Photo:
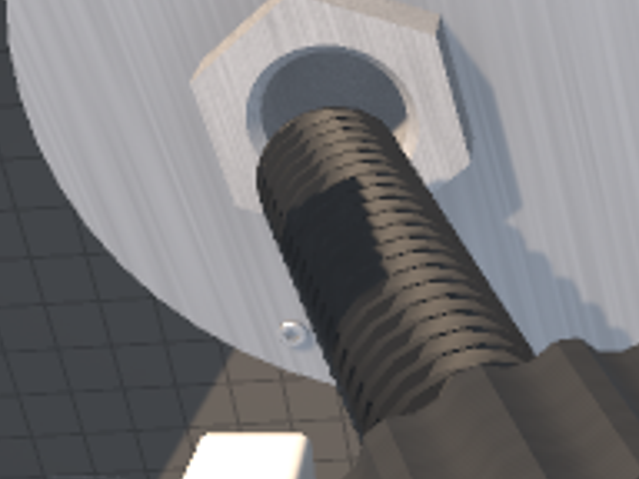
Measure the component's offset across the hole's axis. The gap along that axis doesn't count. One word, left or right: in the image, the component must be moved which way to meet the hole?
left
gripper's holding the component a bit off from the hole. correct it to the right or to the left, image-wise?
to the left
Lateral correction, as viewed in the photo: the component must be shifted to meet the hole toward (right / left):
Left
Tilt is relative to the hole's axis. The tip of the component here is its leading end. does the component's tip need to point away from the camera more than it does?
no
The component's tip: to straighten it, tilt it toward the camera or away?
Toward, by 9°.
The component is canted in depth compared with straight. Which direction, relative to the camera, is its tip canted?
Away from the camera
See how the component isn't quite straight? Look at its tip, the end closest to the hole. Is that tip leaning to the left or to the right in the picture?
Left
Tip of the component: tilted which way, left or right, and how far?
20° to the left
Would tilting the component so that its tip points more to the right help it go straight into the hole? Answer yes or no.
yes
